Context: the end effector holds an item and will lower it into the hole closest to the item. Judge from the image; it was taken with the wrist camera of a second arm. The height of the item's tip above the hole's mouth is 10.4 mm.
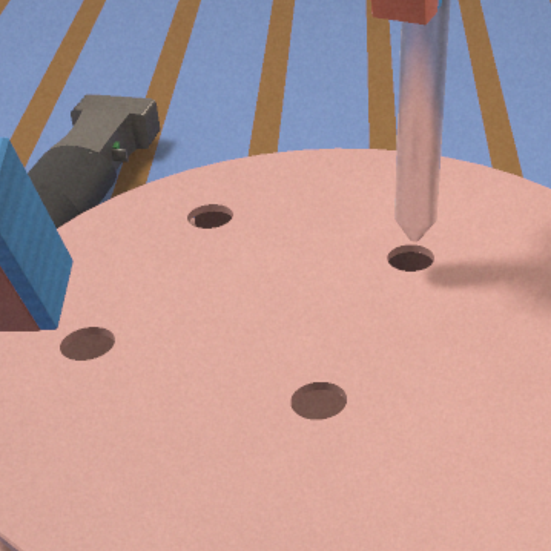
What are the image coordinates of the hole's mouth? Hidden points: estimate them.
(410, 257)
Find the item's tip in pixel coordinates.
(414, 238)
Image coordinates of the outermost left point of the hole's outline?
(387, 257)
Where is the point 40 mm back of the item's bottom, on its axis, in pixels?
(422, 71)
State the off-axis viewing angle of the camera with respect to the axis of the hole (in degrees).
55°
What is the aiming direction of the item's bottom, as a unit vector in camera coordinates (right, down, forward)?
[-0.06, 0.83, 0.56]
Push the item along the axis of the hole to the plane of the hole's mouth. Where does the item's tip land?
(414, 277)
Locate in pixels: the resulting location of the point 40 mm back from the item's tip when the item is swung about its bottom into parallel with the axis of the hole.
(414, 72)
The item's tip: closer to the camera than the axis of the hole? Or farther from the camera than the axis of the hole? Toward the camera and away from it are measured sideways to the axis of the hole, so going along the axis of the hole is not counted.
Closer
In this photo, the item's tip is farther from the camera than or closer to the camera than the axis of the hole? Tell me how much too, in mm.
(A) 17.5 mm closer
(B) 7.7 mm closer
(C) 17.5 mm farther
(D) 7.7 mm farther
B
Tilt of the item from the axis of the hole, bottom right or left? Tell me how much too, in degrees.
Left, 2°
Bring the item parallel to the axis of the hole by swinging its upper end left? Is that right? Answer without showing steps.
Yes
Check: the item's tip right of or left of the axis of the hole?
Right
